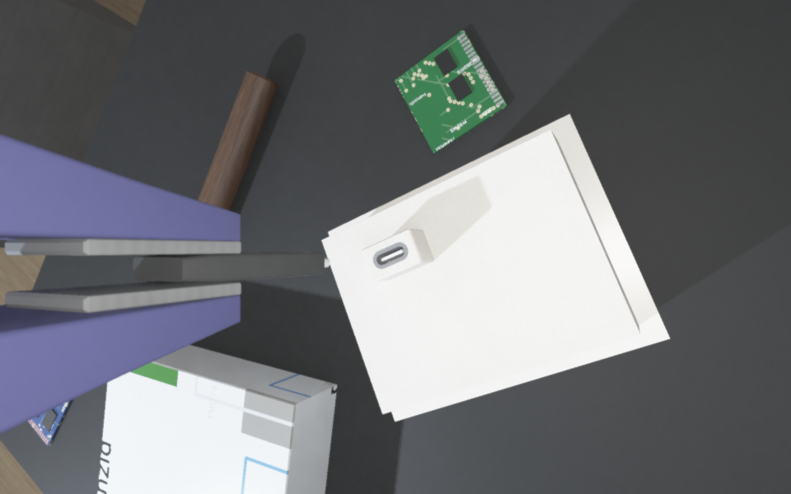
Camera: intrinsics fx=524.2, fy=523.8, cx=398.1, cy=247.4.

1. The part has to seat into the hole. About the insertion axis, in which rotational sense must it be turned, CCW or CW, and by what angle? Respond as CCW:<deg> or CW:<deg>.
CCW:22.2
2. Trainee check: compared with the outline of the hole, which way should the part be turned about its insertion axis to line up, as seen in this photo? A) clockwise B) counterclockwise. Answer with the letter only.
B
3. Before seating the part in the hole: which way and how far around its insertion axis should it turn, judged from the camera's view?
counterclockwise 22.2°
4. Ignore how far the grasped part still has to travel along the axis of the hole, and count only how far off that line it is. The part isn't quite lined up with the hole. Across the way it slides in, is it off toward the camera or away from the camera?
away
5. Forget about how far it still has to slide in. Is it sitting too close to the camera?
No
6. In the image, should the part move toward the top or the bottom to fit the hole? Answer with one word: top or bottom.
top
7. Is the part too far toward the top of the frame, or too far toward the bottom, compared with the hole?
Too far toward the bottom
